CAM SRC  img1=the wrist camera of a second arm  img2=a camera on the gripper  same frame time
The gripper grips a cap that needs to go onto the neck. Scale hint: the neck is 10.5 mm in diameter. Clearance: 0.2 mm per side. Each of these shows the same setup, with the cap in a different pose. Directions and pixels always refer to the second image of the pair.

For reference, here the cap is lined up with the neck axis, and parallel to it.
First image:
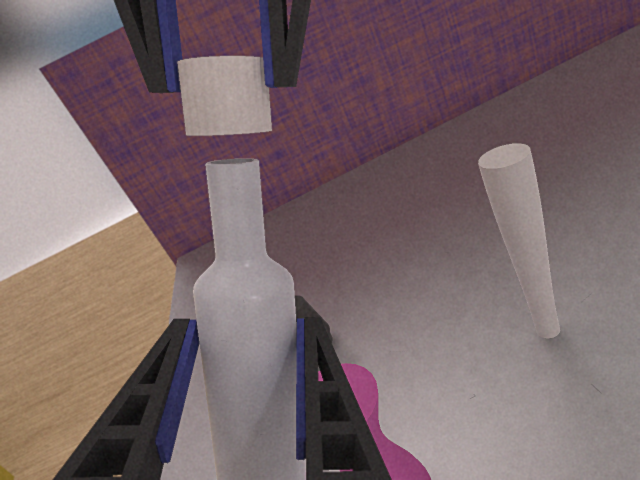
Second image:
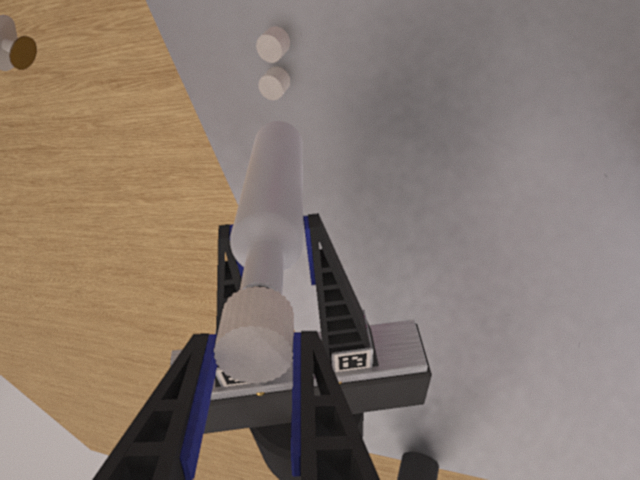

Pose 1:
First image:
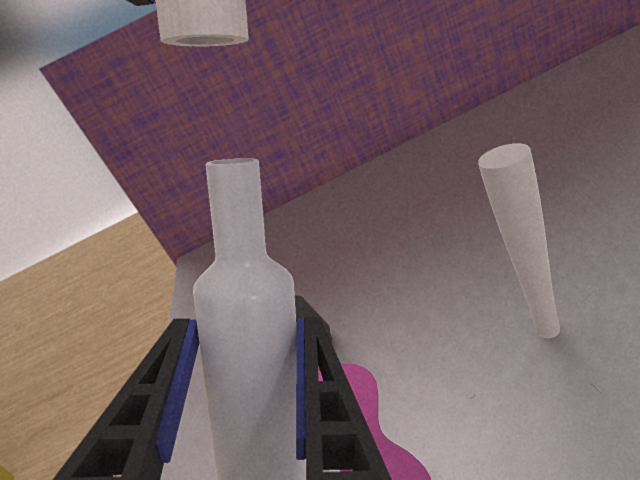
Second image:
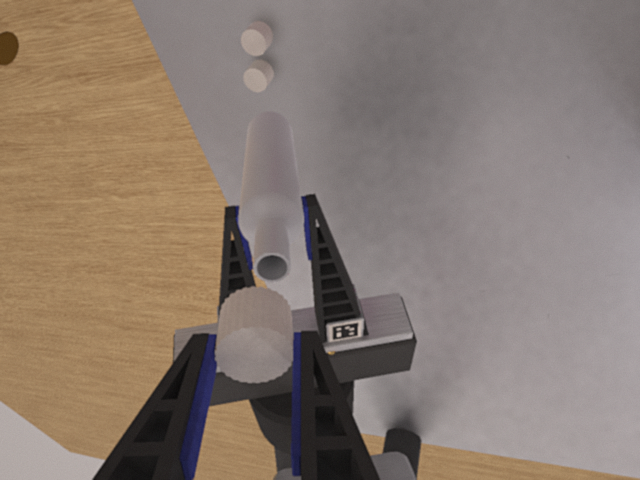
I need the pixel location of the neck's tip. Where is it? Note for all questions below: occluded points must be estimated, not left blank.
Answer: (272, 267)
